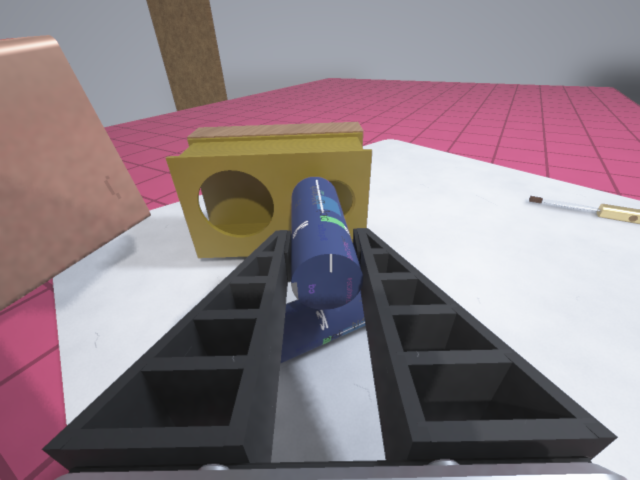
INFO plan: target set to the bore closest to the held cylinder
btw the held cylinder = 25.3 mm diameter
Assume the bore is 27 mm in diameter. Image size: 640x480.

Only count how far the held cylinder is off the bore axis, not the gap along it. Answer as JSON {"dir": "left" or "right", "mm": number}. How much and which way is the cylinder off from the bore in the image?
{"dir": "left", "mm": 9.5}

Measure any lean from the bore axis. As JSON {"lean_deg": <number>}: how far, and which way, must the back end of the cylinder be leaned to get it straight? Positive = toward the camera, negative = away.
{"lean_deg": -2}

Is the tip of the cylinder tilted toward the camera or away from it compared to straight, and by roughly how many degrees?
Away from the camera, 2°

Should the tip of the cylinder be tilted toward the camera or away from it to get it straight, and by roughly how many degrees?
Toward the camera, 2°

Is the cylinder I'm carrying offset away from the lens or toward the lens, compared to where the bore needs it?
It's offset toward the lens.

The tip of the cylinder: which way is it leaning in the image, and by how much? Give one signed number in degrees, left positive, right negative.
3°

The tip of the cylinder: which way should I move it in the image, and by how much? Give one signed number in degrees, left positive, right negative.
-3°

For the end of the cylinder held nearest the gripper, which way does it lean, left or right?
right
